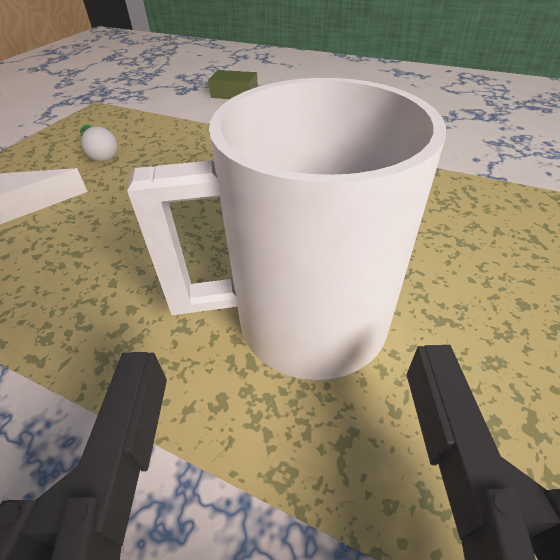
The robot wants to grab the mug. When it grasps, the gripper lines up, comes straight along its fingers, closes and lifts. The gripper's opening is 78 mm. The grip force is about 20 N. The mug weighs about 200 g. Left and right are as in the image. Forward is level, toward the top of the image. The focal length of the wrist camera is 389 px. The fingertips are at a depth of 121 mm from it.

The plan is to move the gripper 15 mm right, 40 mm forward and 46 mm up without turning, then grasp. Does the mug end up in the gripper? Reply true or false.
true

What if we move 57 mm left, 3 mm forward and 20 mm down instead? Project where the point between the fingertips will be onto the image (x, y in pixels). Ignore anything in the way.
(126, 388)

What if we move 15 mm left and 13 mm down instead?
(242, 385)

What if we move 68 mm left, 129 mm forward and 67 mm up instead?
(119, 14)

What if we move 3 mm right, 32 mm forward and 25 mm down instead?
(292, 329)

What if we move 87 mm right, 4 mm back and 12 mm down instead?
(555, 390)

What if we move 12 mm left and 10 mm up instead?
(244, 346)
